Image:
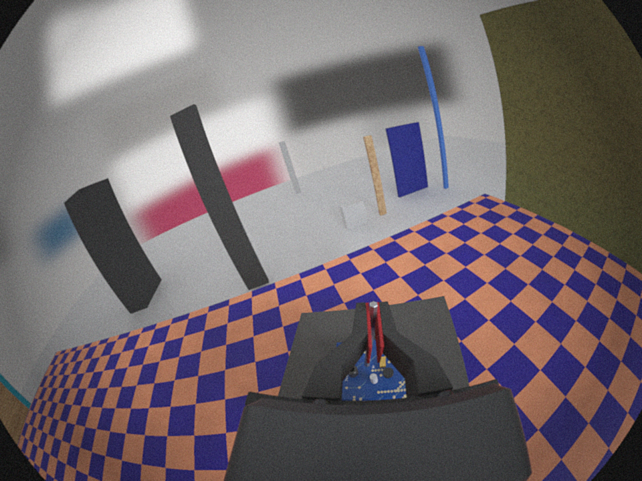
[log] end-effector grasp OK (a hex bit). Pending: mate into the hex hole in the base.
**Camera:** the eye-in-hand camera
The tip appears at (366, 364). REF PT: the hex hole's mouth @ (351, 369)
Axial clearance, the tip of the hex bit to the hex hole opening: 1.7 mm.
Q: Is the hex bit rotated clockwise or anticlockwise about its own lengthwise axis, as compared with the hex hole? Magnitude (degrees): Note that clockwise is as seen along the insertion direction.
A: Unclear from this view: probably between 10° clockwise and 37° anticlockwise. I'd look again from closer, or from another side.
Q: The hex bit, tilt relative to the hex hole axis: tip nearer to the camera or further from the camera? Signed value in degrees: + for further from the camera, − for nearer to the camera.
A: 3
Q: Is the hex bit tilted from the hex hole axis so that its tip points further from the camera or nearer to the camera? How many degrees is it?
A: further, 3°
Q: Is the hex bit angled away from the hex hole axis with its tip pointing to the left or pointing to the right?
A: left
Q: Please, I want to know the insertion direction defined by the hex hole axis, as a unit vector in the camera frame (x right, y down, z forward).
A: [0.27, 0.85, 0.45]
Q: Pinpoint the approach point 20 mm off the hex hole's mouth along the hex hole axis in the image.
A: (345, 353)
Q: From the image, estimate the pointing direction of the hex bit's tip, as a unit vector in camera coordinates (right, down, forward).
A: [0.10, 0.87, 0.49]
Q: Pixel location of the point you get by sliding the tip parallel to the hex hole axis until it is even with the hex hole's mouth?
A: (367, 366)
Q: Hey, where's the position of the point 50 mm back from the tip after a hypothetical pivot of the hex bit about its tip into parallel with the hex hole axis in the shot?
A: (352, 312)
